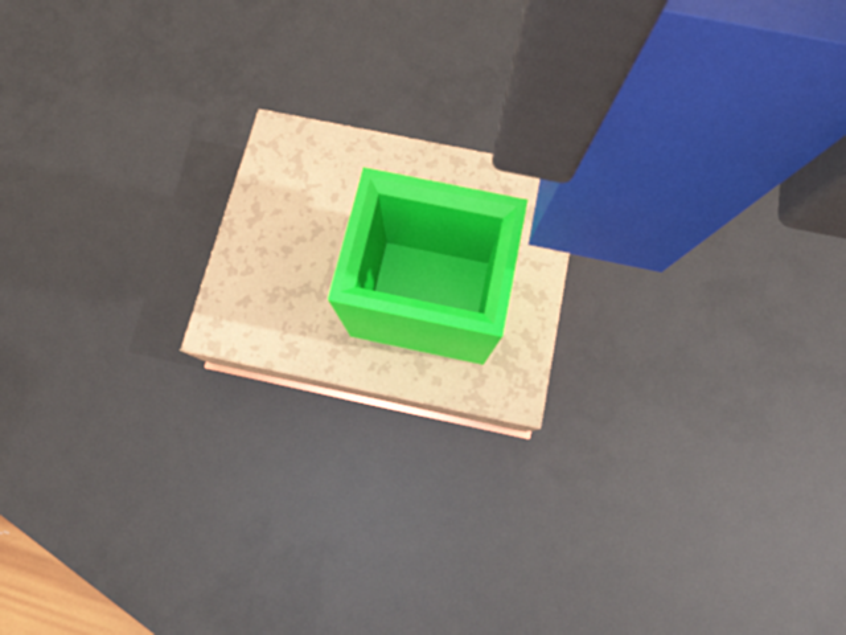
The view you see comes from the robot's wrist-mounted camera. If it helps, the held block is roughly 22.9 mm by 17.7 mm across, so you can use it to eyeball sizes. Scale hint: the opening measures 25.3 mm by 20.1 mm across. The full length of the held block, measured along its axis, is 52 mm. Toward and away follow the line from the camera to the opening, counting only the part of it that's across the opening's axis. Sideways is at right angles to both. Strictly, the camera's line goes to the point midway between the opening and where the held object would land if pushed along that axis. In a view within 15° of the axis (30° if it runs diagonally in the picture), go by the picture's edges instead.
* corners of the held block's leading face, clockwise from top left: (544, 154), (672, 179), (661, 272), (527, 245)
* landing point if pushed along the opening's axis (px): (584, 235)
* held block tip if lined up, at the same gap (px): (431, 226)
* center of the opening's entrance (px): (430, 248)
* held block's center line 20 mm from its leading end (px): (646, 151)

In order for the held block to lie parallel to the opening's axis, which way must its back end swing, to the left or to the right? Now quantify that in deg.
0°
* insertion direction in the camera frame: [0.00, 0.24, 0.97]

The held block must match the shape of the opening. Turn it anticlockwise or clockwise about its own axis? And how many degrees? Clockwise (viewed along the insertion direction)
0°

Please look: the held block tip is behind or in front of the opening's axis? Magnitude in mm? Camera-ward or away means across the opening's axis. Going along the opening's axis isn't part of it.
13.7 mm behind

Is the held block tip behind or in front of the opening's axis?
behind

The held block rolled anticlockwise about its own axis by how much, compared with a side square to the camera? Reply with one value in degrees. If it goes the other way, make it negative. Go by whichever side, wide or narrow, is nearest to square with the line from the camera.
25
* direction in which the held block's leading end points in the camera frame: [-0.01, 0.24, 0.97]
